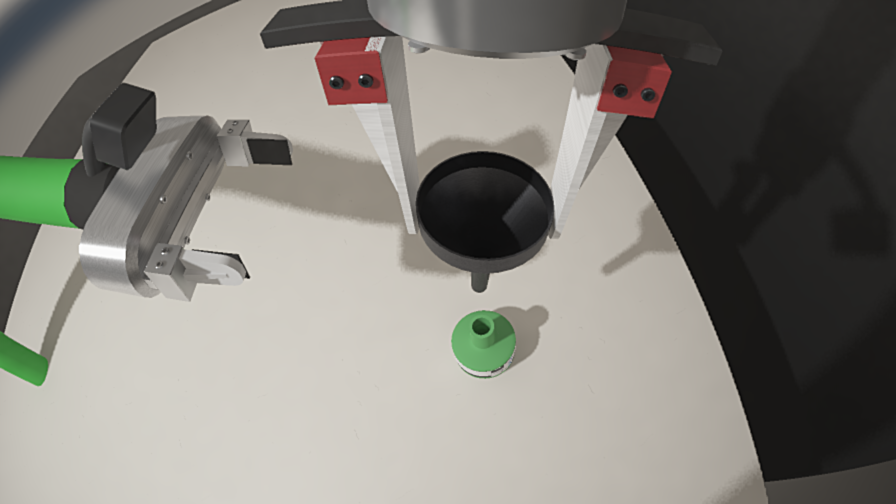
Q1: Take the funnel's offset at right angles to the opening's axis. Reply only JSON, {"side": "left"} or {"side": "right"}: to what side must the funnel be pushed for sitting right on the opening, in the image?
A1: {"side": "left"}
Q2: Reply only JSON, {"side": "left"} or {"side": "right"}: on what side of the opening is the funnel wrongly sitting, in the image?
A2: {"side": "right"}
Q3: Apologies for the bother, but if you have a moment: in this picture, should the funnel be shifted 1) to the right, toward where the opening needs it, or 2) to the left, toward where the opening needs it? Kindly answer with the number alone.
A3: 2
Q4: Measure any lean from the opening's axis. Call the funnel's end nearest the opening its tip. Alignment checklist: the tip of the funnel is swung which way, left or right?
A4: left
